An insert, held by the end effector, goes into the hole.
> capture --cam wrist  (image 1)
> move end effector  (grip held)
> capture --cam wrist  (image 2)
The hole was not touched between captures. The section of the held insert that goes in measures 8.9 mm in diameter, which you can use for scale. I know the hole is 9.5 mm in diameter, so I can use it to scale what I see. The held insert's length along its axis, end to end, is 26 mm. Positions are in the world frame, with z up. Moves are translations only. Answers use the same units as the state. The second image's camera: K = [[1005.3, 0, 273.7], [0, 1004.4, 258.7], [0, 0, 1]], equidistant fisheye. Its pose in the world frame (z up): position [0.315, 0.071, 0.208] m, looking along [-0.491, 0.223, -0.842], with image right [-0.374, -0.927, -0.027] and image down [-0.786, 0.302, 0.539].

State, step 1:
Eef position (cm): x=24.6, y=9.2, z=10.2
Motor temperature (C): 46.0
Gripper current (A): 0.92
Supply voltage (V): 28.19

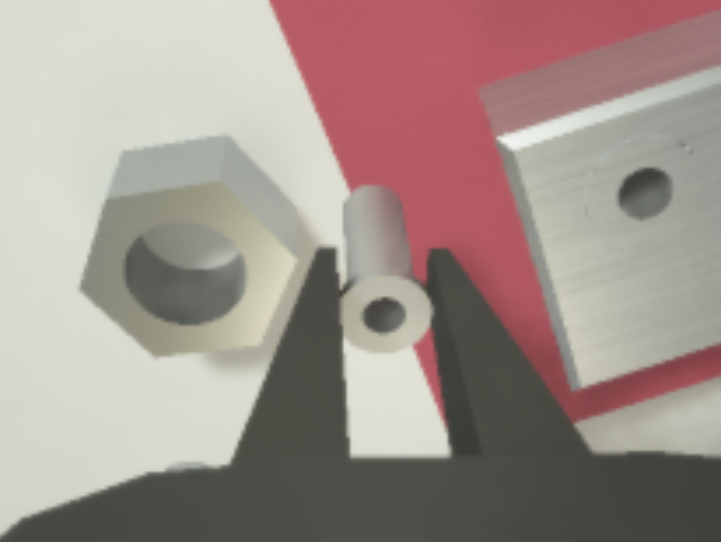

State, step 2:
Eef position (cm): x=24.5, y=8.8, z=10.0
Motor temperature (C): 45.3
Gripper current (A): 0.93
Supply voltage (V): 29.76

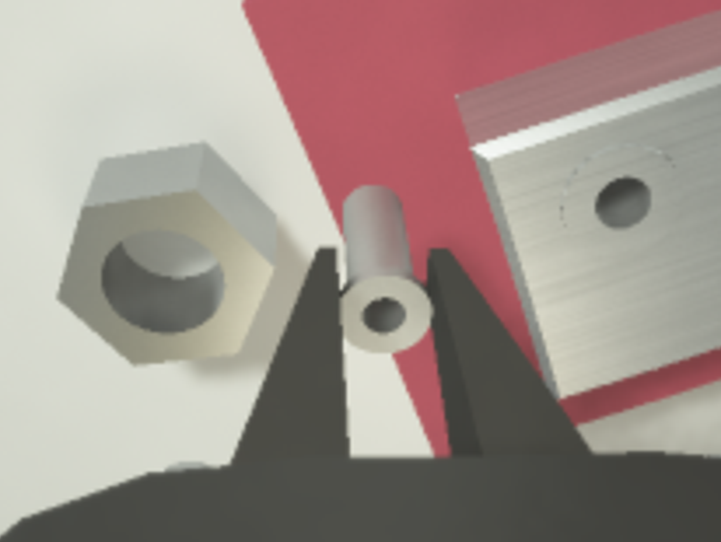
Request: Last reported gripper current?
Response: 0.93 A
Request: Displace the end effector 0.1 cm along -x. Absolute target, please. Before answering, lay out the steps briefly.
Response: Now at x=24.5, y=8.8, z=10.0
Move by x=-0.1, y=0.0, z=0.0
x: 24.5 - 0.1 = 24.4
y: 8.8 + 0.0 = 8.8
z: 10.0 + 0.0 = 10.0
Answer: x=24.4, y=8.8, z=10.0
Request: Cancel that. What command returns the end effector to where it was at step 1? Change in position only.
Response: x=0.1, y=0.4, z=0.2
